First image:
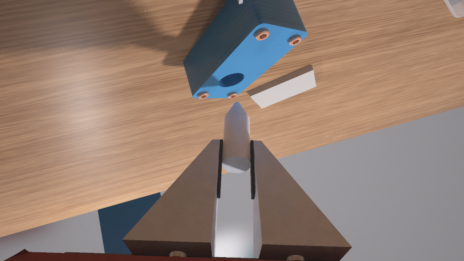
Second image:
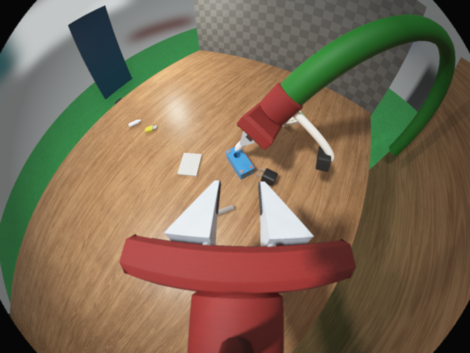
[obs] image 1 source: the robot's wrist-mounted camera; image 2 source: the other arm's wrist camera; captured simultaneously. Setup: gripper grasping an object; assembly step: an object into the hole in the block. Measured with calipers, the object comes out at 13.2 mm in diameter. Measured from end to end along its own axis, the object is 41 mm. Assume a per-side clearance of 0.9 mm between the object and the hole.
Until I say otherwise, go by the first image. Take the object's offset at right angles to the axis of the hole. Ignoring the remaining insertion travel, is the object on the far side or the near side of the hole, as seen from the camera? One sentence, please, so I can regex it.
It is on the far side.

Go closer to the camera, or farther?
Closer.

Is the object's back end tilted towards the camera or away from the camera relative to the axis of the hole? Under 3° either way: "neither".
towards

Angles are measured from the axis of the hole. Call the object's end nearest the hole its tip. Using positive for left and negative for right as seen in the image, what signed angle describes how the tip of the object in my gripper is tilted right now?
-12°
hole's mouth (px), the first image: (231, 80)
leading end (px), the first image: (237, 104)
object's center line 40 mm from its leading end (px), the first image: (236, 163)
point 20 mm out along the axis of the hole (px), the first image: (242, 113)
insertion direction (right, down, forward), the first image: [-0.28, -0.92, 0.26]
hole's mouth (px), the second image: (237, 155)
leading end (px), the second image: (235, 150)
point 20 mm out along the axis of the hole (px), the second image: (237, 149)
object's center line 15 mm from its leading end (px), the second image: (239, 146)
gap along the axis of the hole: 12.7 mm
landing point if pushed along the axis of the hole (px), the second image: (235, 154)
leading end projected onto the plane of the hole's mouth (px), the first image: (230, 83)

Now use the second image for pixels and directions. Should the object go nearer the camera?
Yes

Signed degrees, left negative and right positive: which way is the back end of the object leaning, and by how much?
+32°
